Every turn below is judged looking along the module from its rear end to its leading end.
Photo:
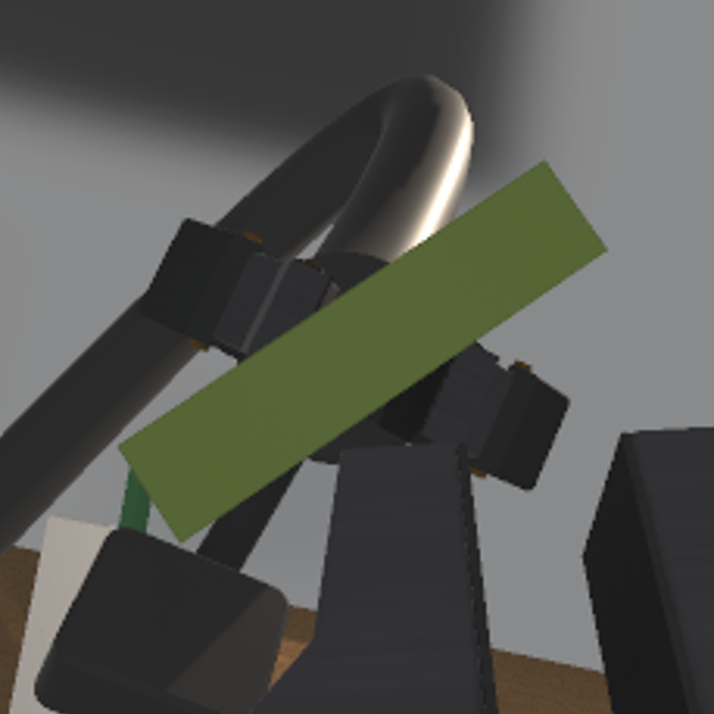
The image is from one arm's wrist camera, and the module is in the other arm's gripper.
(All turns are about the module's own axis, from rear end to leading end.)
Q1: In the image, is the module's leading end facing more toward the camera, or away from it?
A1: Toward
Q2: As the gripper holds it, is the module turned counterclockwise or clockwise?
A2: Counterclockwise
